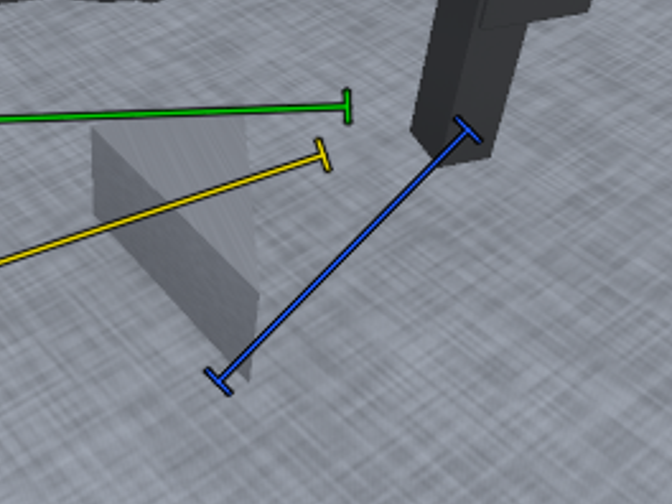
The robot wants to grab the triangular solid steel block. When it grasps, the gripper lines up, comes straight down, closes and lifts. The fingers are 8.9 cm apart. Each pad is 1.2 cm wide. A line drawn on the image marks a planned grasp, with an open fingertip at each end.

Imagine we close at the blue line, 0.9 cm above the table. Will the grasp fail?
No
